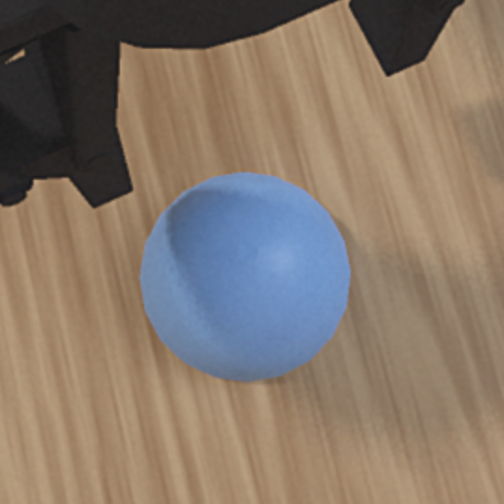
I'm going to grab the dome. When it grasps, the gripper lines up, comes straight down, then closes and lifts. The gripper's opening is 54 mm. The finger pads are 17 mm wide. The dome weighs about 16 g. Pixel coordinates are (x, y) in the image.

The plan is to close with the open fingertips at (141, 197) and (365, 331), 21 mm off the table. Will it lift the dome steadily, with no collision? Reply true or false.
false
